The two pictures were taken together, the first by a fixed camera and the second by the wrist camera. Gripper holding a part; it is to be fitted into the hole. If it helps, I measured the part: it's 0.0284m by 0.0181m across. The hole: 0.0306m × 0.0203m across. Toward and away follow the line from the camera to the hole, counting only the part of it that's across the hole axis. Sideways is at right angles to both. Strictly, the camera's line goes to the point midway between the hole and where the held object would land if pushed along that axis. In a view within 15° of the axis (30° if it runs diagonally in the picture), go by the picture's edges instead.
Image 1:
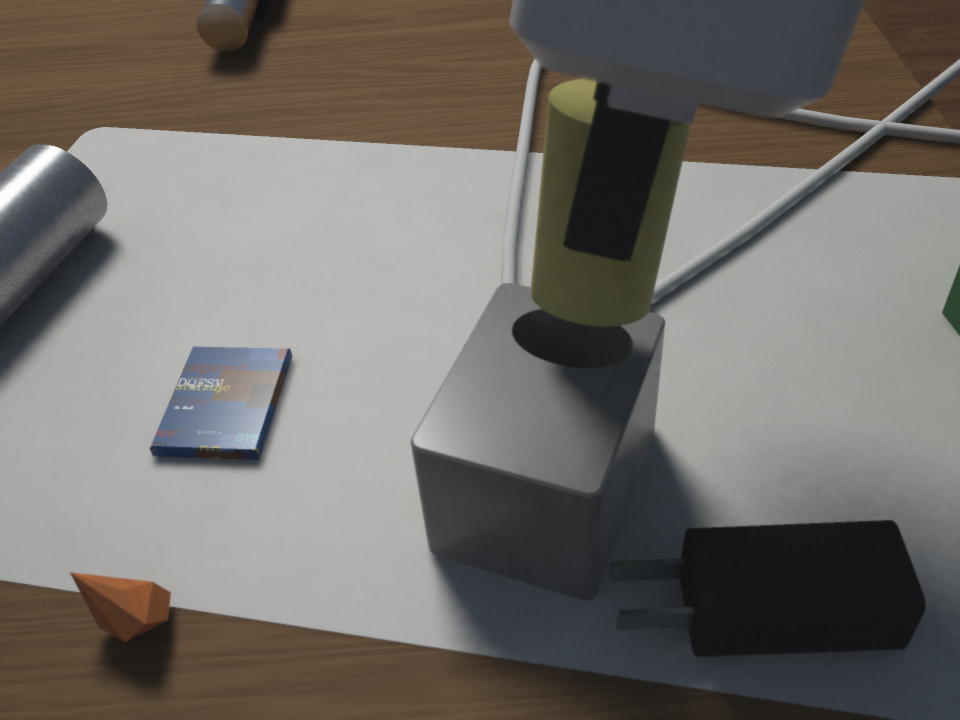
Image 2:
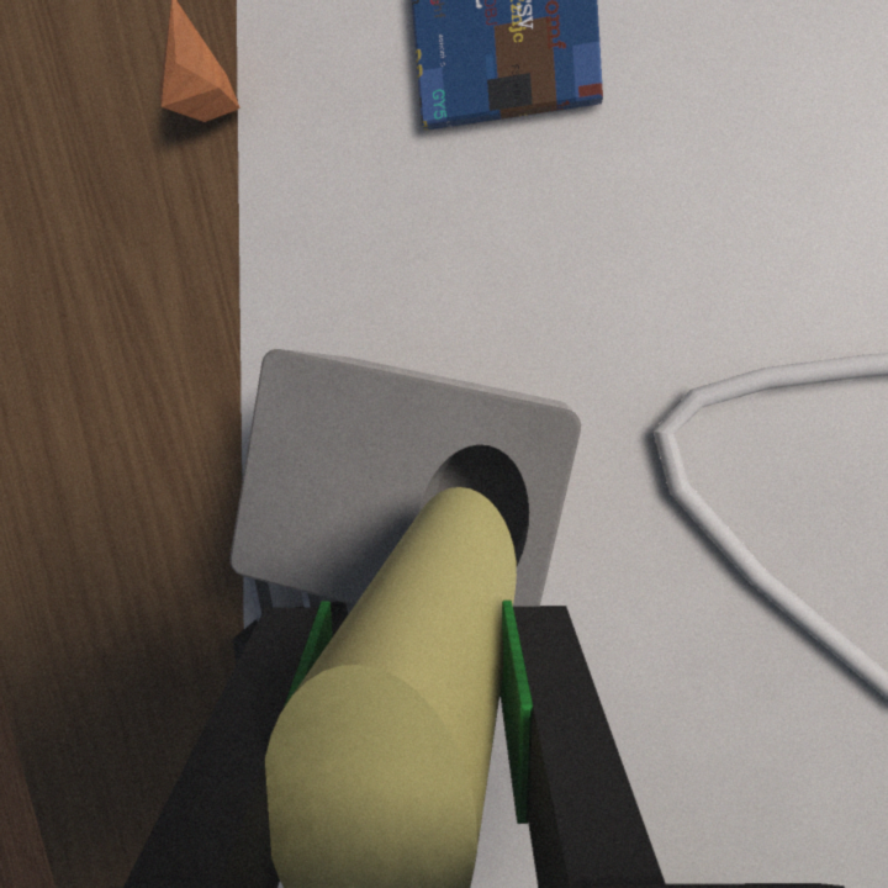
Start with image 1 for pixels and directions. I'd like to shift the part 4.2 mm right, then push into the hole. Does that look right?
Not yet. That move goes the wrong way. Swing the part's rear end 5° left, pivoting on its leading end. Turn it 11° clockwise, as seen from its rear end. Move the part 4.2 mm left. Then push it straight in.
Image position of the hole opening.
[571, 336]
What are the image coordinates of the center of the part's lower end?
[590, 298]
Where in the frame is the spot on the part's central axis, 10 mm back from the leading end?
[595, 266]
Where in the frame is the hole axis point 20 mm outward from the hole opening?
[572, 274]
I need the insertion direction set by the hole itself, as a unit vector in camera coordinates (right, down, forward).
[0.06, 0.70, 0.71]
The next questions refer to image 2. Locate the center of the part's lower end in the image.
[460, 571]
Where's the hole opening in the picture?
[471, 526]
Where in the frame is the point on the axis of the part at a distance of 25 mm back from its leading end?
[430, 650]
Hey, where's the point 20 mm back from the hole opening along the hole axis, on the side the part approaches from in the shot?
[456, 557]
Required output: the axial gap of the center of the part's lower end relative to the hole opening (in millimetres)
13.3 mm
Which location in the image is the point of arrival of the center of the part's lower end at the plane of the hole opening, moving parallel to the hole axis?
[469, 549]
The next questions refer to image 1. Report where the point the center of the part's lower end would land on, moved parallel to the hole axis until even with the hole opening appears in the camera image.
[589, 339]
